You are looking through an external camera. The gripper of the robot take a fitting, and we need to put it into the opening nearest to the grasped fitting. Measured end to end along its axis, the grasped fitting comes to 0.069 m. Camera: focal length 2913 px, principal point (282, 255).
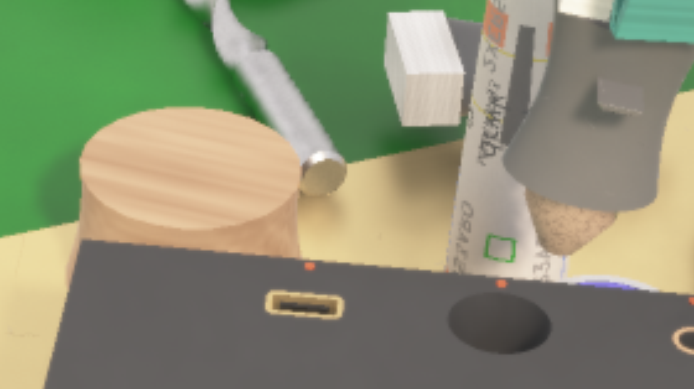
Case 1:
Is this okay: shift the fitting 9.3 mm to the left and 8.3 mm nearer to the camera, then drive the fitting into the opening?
No. Swing the fitting's back end 9° to the left, pivoting on its tip. Then make that move, and slide it straight in.

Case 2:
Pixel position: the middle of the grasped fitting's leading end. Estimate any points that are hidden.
(557, 244)

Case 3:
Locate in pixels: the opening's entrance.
(499, 322)

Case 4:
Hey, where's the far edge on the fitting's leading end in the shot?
(558, 232)

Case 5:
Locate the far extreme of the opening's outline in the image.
(503, 293)

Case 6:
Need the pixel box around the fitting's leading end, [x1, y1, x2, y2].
[538, 232, 576, 256]

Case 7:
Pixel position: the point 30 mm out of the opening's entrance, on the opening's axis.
(514, 194)

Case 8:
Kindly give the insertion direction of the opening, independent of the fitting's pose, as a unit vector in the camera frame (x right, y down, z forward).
[-0.05, 0.82, 0.57]

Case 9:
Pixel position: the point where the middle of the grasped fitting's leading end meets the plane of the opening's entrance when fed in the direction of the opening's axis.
(549, 303)

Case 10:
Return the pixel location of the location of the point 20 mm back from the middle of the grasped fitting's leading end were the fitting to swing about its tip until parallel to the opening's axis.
(568, 157)

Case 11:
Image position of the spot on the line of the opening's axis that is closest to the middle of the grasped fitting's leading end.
(506, 262)
